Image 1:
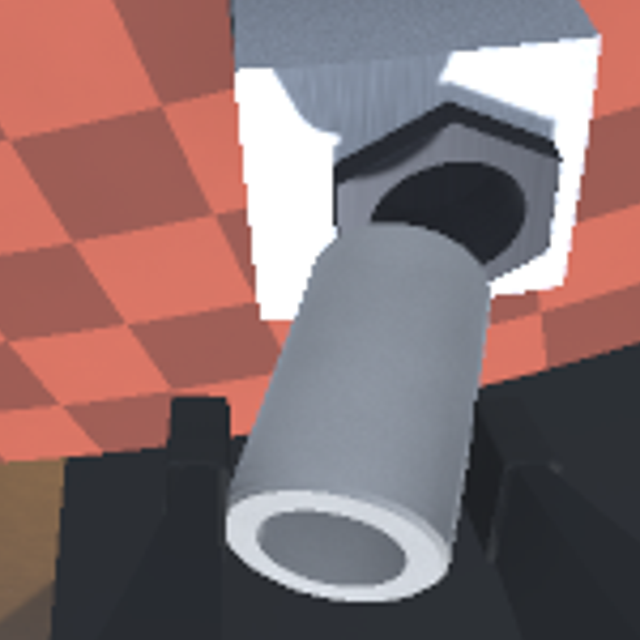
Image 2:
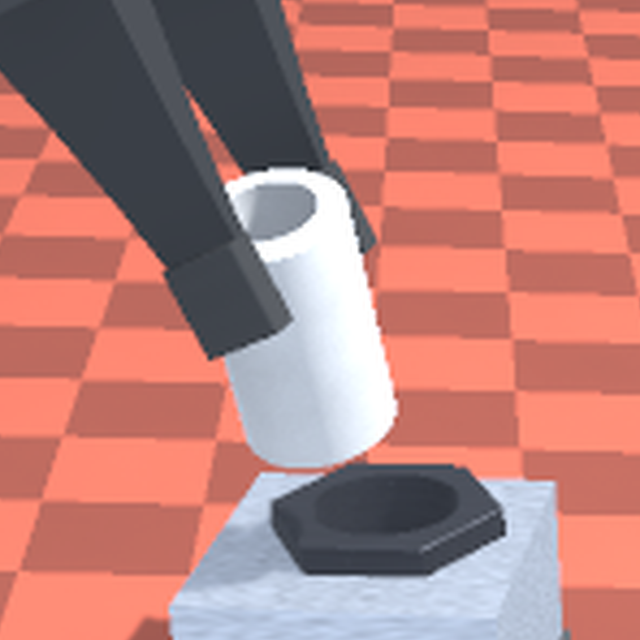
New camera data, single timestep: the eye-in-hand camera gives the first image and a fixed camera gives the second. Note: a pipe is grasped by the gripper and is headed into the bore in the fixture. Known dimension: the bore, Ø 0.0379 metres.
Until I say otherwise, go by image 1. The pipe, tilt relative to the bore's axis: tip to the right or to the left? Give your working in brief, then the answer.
Tip at [399, 292]
50 mm back along its center line: [347, 492]
If it were straight, that would be at [440, 501]
The difference has a component of 87.1 px to the left
At about 6.06 px/mm, that's 87.1 / 6.06 = 14.4 mm
Its tail end leans asin(14.4 / 50) = 17° that way, so its tip points to the right
So: Right
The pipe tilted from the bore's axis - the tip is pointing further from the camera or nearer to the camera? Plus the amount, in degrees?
Further, 7°
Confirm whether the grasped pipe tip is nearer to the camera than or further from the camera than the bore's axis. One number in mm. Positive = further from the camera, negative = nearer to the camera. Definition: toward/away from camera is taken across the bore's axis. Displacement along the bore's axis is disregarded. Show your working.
Image 1: tip at [399, 292], bore at [448, 223]
Image 2: tip at [320, 418], bore at [385, 504]
Let g be the gap along the axis, d the offset away from image 1's camera, and s the offset to the right in image 1
s ≈ -13.8 mm
In image 1 it looks 11.1 mm out along the axis: 0.71 g + 0.71 d + 0.03 s = 11.1
In image 2 it looks -14.2 mm across the axis (right is positive): 1.0 d + 0.06 s = -14.2
Solving: g = 29.6 mm, d = -13.4 mm
So: -13.4
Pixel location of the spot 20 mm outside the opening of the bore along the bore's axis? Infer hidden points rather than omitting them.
[465, 283]
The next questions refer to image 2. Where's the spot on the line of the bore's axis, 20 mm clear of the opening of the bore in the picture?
[380, 430]
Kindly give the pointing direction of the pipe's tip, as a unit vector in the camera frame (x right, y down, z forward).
[0.16, 0.79, 0.58]
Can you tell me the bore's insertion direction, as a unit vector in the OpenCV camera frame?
[0.05, 0.94, 0.33]
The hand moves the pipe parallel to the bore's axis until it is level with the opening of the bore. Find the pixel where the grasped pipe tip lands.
[329, 529]
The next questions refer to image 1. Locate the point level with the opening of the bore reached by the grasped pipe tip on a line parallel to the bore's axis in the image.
[380, 197]
